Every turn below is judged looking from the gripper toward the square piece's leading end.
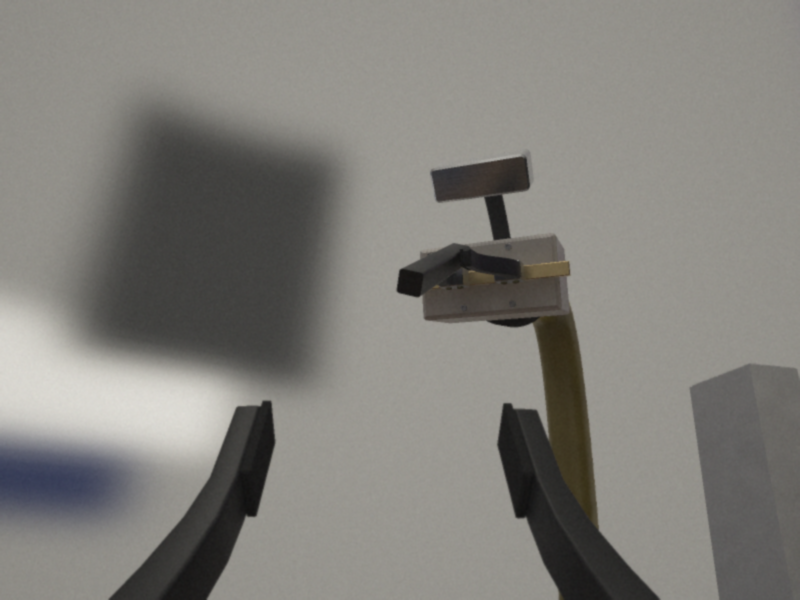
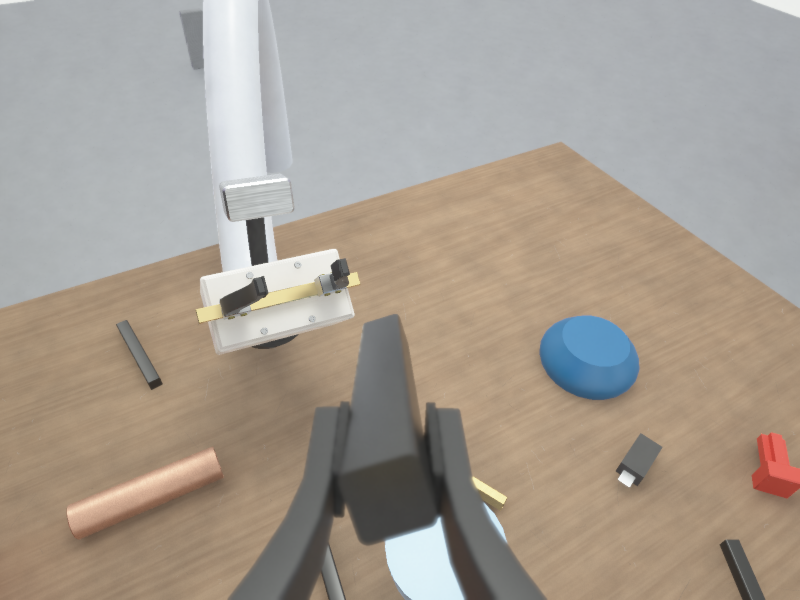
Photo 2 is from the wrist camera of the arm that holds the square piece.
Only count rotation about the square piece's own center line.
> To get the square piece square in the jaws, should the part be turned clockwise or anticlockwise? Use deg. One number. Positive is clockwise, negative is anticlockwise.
18
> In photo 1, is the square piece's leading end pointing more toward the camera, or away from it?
Toward
